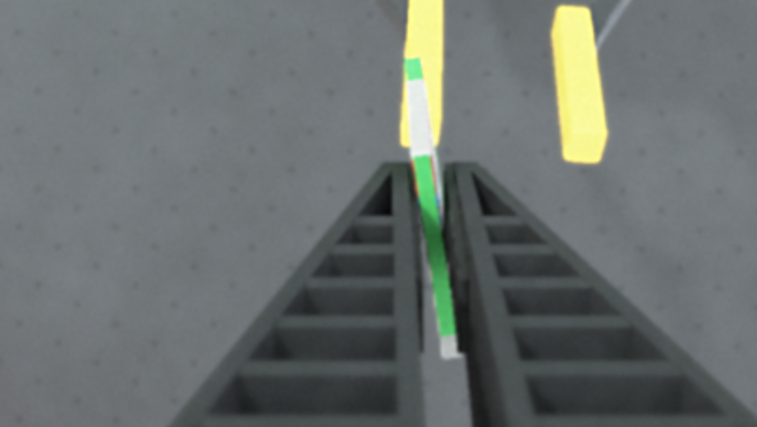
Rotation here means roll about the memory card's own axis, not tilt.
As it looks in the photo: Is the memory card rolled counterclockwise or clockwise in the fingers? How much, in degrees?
9° counterclockwise
